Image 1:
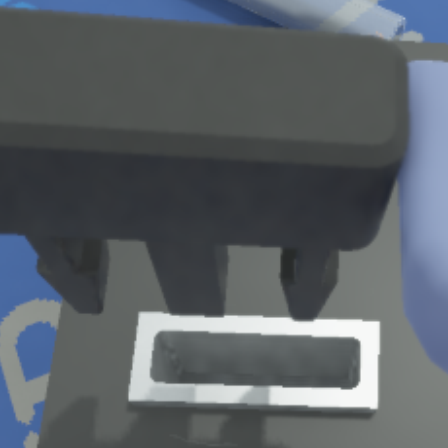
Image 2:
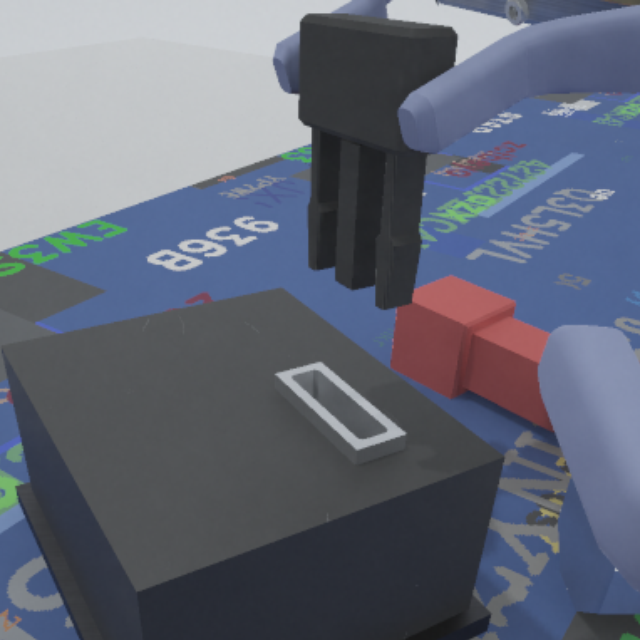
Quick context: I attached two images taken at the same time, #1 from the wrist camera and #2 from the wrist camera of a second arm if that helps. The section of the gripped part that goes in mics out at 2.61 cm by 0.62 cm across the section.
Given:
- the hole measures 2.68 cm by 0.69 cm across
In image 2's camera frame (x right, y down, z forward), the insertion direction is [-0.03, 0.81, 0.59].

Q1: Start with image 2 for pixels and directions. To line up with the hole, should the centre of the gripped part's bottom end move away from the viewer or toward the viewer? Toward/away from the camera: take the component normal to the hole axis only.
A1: Away
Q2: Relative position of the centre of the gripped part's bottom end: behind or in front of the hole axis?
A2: In front
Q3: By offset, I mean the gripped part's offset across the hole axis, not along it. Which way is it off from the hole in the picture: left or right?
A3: Right
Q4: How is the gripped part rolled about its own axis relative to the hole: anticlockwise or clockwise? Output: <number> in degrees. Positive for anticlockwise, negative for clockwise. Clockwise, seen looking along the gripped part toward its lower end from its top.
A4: 0.8
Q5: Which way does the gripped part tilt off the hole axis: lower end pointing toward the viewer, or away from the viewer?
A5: Toward
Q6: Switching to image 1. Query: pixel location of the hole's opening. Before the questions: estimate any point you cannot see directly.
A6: (257, 359)
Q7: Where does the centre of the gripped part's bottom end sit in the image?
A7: (200, 288)
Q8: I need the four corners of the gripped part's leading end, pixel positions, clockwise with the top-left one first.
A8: (83, 253), (318, 264), (316, 322), (75, 313)
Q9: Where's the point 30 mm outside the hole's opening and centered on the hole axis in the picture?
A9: (241, 286)
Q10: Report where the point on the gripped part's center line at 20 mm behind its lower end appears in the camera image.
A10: (184, 212)
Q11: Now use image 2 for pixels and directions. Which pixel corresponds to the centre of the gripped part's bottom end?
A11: (357, 284)
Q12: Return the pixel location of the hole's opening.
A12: (337, 402)
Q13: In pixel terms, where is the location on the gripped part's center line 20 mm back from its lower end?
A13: (364, 166)
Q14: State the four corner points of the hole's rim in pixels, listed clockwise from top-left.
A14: (289, 376), (317, 368), (390, 431), (360, 440)
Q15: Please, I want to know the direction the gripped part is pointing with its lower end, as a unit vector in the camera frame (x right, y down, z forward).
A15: [-0.02, 0.84, 0.55]
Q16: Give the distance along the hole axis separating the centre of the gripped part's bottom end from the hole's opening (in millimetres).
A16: 27.2 mm
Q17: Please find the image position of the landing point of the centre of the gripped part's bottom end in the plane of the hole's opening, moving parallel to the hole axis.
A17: (346, 413)
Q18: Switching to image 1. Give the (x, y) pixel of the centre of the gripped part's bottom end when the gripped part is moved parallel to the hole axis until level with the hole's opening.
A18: (223, 354)
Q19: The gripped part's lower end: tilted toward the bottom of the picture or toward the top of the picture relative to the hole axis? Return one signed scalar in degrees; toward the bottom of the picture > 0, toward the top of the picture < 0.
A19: -0.5
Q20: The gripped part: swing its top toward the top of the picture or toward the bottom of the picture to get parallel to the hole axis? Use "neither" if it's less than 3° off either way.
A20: neither
